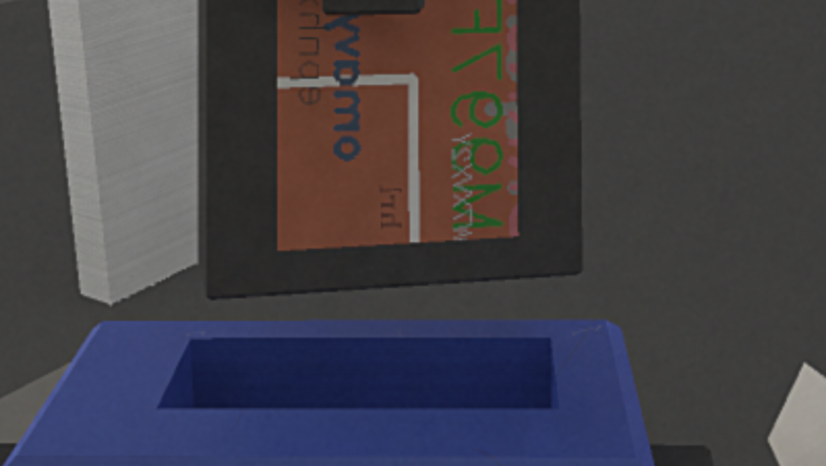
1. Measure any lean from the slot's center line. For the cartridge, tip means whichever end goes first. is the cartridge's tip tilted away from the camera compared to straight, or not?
no
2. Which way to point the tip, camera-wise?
Away from the camera.
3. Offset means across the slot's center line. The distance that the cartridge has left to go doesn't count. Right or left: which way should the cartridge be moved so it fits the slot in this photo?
left
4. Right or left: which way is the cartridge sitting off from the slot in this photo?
right
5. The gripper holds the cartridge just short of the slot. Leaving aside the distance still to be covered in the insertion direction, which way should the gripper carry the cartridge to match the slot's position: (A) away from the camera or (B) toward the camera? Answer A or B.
B
